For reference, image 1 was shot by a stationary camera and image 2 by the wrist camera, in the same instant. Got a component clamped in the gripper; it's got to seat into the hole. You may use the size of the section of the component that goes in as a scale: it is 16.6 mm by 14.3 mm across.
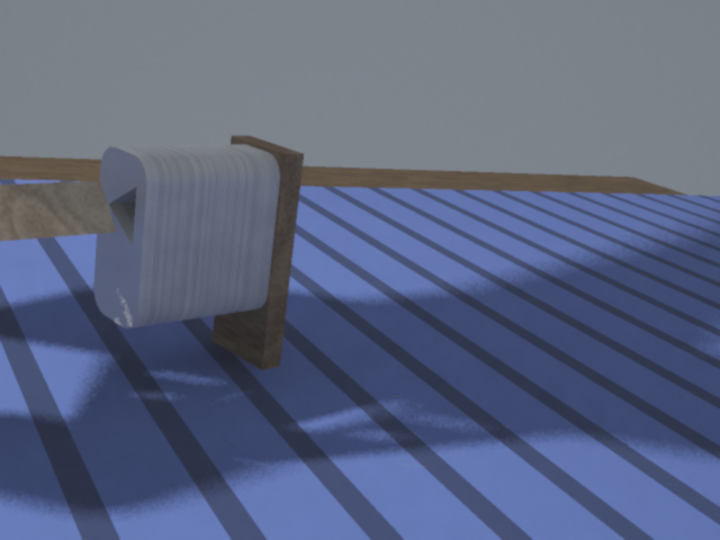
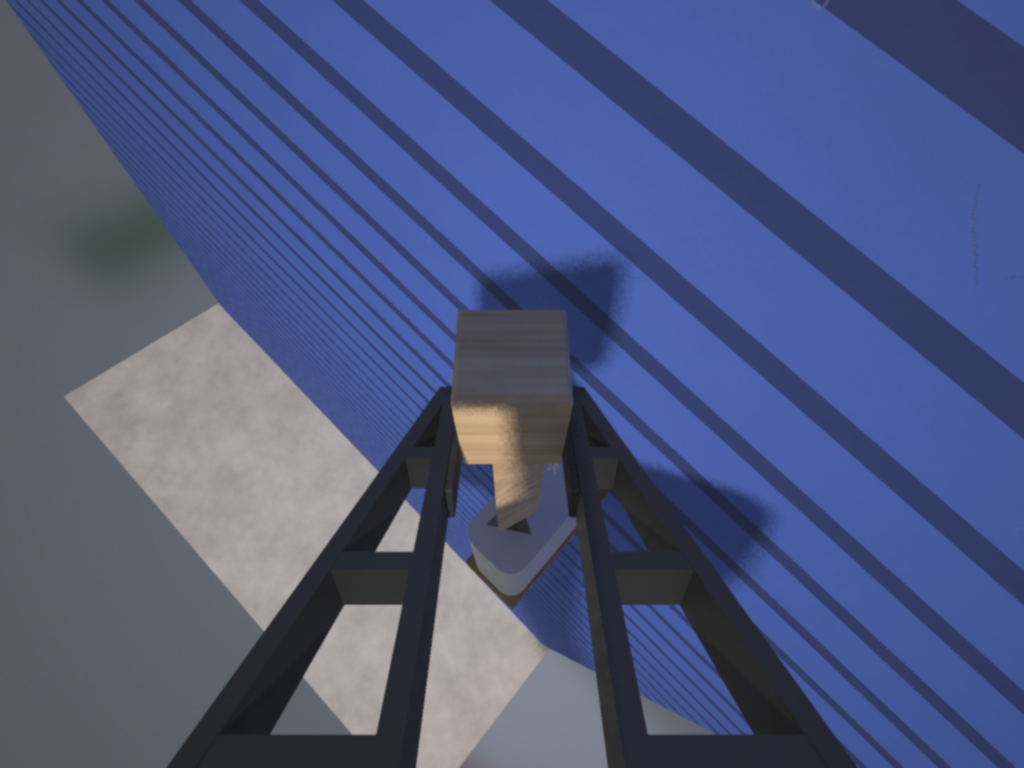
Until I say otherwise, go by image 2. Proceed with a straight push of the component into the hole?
Not yet. Roll the component 42 deg clockwise, as seen from its back end. Then guide it straight in.
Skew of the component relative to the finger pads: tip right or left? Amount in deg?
0 deg
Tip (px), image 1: [101, 214]
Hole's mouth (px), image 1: [125, 212]
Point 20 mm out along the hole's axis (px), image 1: [61, 216]
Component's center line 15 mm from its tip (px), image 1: [52, 217]
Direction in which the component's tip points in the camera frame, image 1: [0.74, -0.10, 0.66]
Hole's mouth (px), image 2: [511, 516]
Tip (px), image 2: [512, 510]
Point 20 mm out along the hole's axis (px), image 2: [511, 499]
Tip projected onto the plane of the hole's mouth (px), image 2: [512, 516]
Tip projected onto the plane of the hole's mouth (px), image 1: [125, 212]
